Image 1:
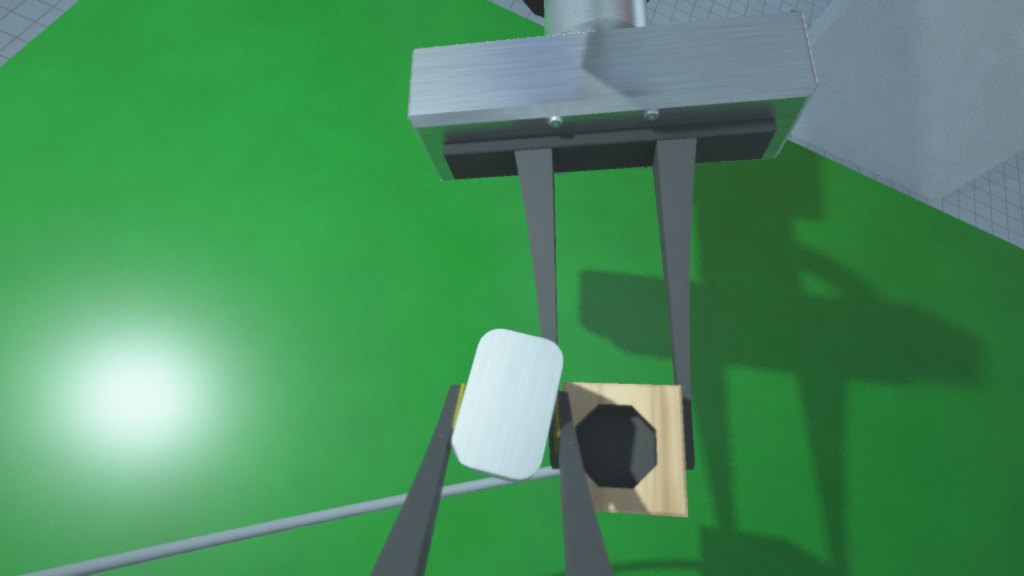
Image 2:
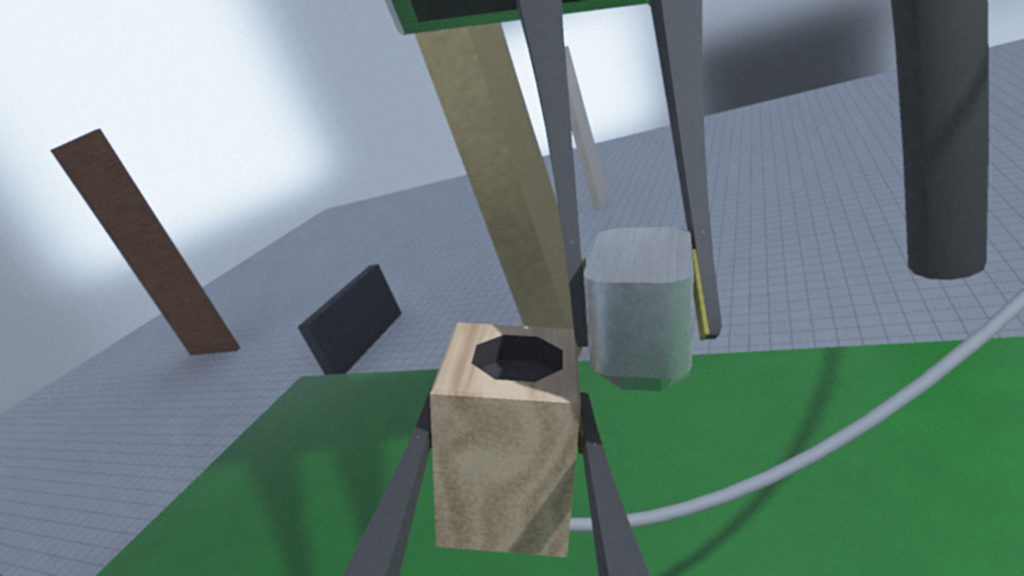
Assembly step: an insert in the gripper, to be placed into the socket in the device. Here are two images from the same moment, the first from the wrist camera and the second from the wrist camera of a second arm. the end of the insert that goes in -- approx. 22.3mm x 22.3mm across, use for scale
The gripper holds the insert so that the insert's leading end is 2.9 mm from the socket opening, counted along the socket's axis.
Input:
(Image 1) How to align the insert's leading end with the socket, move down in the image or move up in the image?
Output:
Down
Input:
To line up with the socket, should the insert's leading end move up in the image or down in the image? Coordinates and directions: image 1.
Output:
Down
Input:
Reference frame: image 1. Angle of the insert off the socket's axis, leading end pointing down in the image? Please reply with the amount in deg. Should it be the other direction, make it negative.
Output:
0
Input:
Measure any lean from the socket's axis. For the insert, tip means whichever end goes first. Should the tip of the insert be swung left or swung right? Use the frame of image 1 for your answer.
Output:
It should be swung right.
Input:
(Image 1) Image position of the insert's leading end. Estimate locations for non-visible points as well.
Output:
(509, 418)
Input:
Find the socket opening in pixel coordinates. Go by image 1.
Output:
(615, 445)
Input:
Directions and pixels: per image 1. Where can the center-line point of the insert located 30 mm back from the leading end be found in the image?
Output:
(509, 400)
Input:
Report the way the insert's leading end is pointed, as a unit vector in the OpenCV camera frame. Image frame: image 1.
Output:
[0.00, 0.37, 0.93]
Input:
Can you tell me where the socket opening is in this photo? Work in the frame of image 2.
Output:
(518, 356)
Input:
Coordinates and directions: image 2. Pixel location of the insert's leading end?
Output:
(642, 366)
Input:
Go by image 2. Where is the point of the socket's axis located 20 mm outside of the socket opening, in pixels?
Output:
(520, 287)
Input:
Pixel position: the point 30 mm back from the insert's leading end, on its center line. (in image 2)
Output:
(640, 253)
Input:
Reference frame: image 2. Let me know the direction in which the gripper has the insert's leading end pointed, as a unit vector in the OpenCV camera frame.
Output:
[0.11, 0.91, 0.39]
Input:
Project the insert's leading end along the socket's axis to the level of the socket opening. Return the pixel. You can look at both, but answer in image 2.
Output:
(641, 376)
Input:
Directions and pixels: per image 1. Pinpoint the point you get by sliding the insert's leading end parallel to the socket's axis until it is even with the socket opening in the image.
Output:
(510, 420)
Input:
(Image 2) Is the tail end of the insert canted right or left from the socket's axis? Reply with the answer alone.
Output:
Left
